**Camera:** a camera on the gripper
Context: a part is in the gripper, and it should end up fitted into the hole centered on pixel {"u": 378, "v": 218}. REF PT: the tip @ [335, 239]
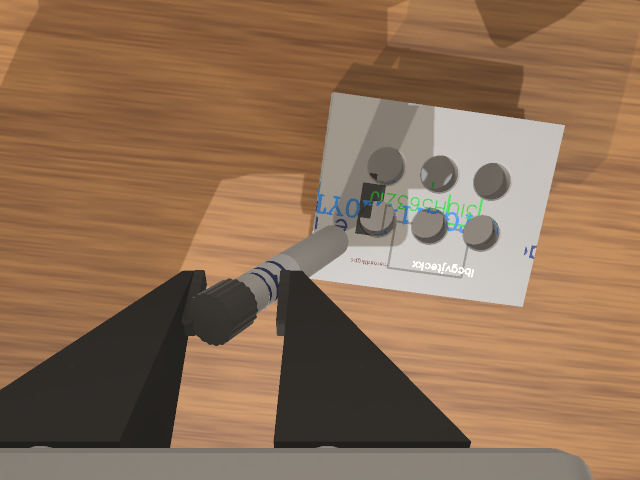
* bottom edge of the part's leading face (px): [335, 253]
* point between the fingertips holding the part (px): [243, 276]
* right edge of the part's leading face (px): [348, 241]
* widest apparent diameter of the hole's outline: 36 px
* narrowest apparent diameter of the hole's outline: 35 px
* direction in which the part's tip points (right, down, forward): [0.45, -0.27, 0.85]
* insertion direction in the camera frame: [0.00, -0.24, 0.97]

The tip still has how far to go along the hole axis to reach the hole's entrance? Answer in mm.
Hard to tell when looking along the axis: about 0 to 8 mm. A look from the side would help.
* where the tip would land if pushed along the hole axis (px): [334, 235]

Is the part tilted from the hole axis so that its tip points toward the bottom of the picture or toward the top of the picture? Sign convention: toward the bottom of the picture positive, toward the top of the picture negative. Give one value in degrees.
-4

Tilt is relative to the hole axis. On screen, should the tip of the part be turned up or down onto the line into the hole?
down

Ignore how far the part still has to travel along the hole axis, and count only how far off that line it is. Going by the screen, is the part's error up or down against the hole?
The error is down on the screen.

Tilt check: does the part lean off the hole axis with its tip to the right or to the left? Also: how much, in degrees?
27° right

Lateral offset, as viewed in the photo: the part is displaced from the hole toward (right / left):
Left

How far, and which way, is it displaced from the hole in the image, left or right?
11.7 mm left
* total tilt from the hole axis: 27°
